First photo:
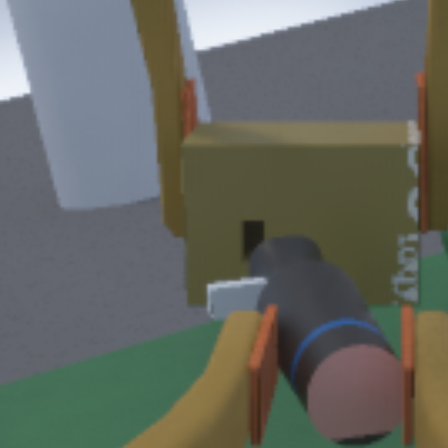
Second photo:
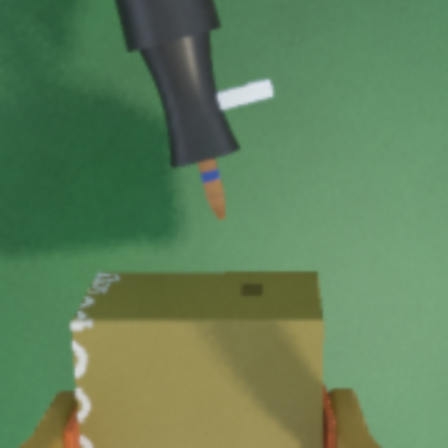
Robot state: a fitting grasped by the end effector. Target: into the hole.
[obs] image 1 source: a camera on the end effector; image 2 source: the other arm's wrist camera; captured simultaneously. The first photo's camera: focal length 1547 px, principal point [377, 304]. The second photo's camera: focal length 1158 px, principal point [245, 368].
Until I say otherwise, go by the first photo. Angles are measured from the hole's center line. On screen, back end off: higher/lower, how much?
Lower, 3°
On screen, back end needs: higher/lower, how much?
Higher, 3°
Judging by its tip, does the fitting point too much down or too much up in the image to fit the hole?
up
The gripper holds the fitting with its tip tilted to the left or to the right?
The tip is tilted to the left.
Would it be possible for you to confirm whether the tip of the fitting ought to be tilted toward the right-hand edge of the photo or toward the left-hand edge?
It ought to be tilted toward the right-hand edge.
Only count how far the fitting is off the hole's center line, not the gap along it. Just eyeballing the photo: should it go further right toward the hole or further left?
It should go further left.
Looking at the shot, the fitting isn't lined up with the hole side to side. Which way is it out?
Right
